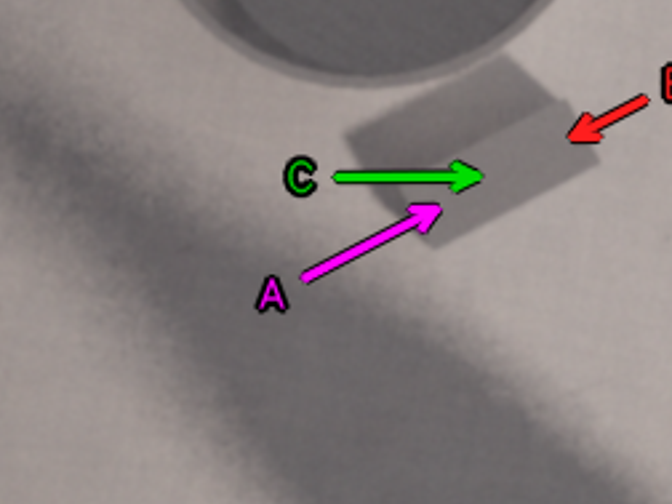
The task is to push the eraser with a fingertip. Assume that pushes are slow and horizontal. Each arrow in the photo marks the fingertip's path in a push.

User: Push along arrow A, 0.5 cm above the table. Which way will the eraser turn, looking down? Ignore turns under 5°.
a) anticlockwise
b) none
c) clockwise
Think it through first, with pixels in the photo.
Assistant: The push goes from (305, 277) to (436, 209).
In the photo, it goes mostly right.
The center of mass is at (500, 175).
The push's line passes through the center of mass.
Pushing right, through the center of mass, slides it with almost no turn.
Answer: b
